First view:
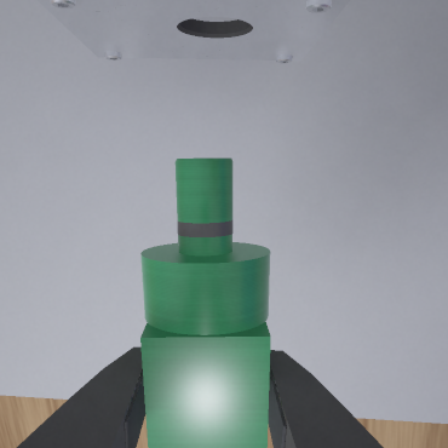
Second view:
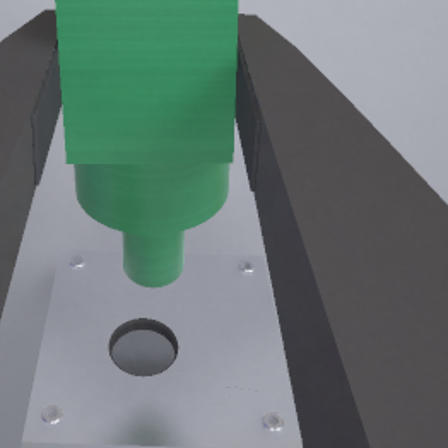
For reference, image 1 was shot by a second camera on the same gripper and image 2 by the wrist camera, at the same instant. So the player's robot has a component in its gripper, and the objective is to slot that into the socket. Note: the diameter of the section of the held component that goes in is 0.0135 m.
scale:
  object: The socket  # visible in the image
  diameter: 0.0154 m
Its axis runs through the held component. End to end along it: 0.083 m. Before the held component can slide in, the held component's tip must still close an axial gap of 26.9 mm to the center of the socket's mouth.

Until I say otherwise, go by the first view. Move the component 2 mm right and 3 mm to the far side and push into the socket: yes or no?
No. Tilt the component's rear end 2.1 deg left, pivoting on its tip. Then make that move, and push it straight in.
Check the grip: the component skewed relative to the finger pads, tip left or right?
Left
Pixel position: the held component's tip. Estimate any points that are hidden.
(203, 158)
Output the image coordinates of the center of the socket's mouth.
(214, 28)
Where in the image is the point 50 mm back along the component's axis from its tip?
(207, 356)
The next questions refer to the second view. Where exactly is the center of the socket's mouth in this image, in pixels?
(143, 345)
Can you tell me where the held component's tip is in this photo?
(153, 266)
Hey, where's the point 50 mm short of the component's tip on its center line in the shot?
(149, 60)
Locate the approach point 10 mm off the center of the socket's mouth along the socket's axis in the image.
(144, 313)
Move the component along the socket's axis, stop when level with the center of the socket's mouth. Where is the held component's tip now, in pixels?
(151, 357)
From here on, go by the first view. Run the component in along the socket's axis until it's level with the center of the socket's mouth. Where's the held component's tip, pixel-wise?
(206, 23)
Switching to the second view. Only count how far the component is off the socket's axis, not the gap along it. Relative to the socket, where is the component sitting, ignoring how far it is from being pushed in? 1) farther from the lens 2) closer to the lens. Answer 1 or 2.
2
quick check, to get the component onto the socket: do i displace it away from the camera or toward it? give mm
away from the camera, 3 mm
